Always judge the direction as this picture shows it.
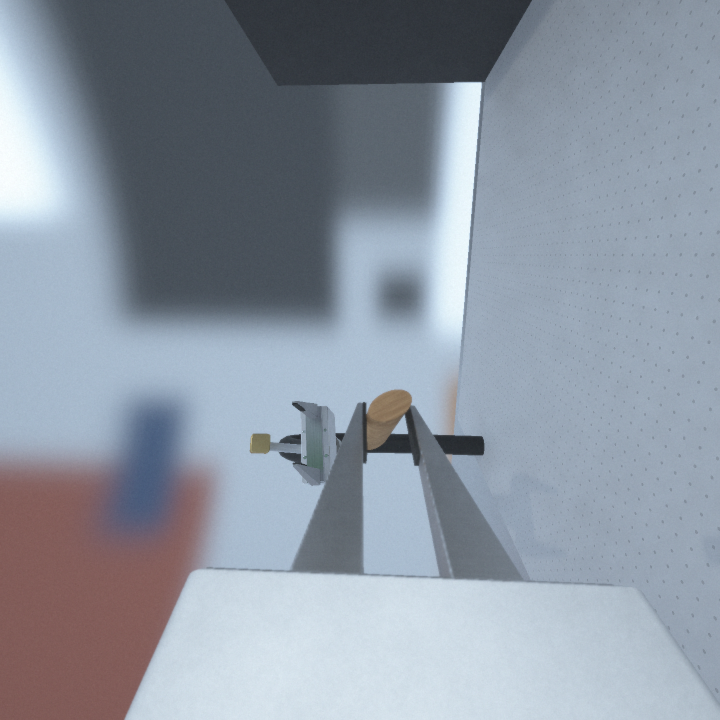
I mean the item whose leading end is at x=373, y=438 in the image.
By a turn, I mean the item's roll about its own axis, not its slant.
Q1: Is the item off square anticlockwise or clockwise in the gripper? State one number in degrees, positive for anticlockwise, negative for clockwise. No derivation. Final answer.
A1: 29

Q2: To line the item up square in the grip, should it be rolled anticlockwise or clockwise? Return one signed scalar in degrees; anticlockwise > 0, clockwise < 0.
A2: -29
